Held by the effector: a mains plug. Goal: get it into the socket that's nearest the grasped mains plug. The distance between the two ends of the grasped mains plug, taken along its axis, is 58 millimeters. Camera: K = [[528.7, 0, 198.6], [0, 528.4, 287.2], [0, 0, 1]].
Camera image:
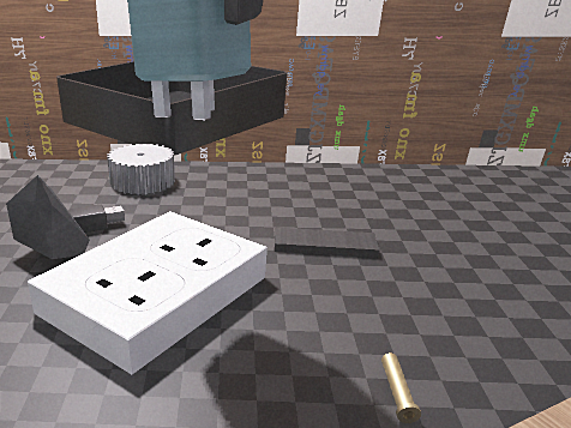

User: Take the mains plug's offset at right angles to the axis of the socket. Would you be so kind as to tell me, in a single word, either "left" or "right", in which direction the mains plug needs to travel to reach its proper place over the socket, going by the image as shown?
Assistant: left
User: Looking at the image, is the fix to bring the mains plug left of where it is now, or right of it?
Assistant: The fix is to bring it left.
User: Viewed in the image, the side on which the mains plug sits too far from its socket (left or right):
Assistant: Right
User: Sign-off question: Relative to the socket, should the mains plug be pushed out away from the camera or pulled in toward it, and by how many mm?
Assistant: Out away from the camera, 3.0 mm
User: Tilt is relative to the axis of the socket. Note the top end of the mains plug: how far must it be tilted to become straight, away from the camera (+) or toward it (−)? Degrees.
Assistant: -7°
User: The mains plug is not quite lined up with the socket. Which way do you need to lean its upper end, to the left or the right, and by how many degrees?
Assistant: To the right, 3°
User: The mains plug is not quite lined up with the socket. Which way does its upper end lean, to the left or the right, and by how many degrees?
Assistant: To the left, 3°
